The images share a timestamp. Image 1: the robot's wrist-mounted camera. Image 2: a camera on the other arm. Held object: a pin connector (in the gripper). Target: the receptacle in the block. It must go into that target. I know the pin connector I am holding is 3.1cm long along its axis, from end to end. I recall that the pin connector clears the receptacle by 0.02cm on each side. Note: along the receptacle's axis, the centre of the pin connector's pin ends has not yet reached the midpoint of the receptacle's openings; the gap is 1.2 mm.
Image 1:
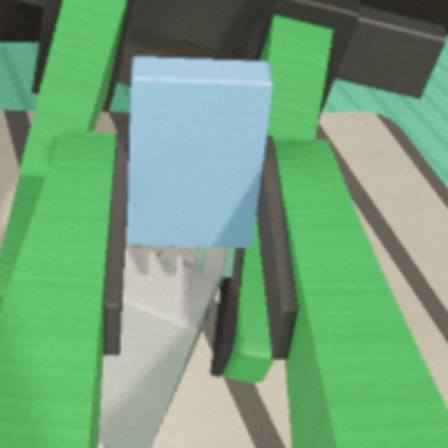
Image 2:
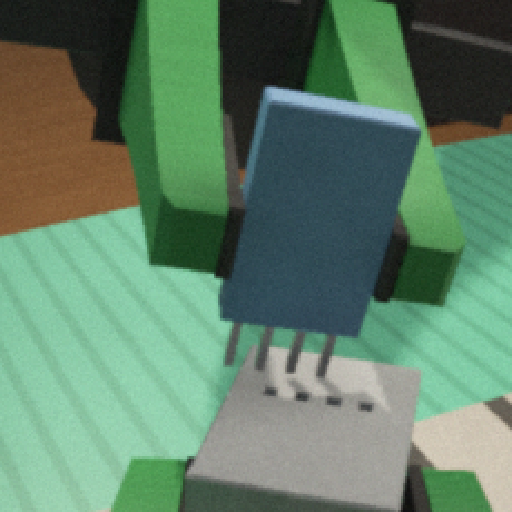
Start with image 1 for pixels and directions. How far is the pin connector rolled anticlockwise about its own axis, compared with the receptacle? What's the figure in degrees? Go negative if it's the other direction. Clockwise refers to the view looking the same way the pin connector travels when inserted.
+19
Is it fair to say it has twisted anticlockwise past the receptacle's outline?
Yes
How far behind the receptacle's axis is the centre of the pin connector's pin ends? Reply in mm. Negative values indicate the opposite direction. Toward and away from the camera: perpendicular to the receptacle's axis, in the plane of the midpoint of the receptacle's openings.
-3
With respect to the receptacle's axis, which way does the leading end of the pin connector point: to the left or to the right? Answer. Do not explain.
right
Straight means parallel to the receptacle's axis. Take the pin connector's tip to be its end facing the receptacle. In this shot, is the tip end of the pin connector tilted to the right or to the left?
It's tilted to the right.
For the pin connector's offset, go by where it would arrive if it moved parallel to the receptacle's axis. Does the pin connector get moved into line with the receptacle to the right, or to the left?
left
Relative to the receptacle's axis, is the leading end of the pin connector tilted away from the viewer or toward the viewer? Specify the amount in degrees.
toward, 2°
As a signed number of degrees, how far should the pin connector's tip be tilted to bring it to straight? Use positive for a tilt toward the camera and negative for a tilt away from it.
-2°
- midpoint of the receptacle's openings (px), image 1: (151, 248)
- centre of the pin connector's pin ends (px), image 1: (185, 272)
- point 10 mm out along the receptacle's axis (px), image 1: (167, 195)
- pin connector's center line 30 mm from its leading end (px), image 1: (201, 75)
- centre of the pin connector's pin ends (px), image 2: (274, 369)
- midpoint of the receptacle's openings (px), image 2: (317, 398)
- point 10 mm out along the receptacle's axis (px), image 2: (324, 316)
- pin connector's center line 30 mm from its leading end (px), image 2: (341, 114)
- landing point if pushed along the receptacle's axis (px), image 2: (273, 378)
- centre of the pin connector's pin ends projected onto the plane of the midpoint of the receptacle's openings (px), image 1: (183, 278)
